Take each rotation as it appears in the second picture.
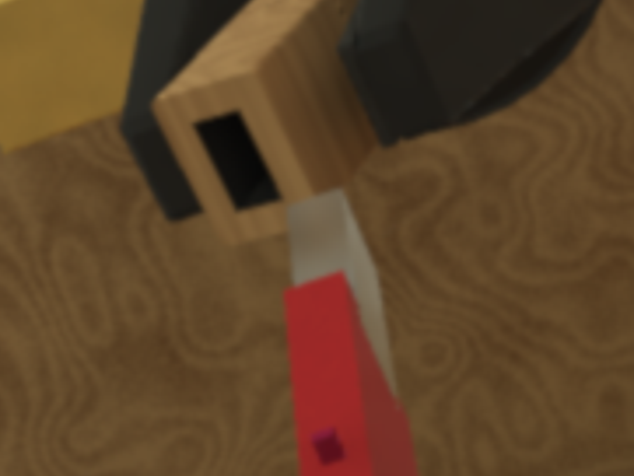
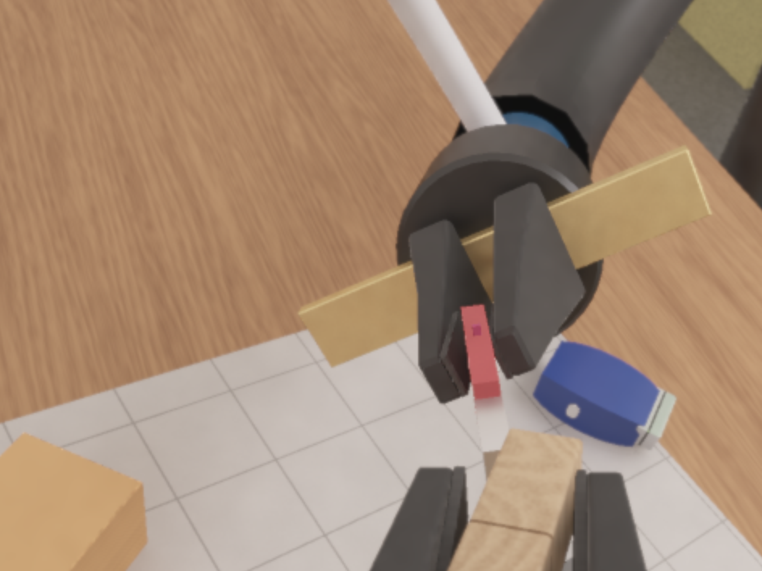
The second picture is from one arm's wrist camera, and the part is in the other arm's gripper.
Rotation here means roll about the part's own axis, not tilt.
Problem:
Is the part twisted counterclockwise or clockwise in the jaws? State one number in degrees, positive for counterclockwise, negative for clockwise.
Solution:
-19
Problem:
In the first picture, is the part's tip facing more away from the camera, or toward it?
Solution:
Away
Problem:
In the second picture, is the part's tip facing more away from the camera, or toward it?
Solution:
Toward
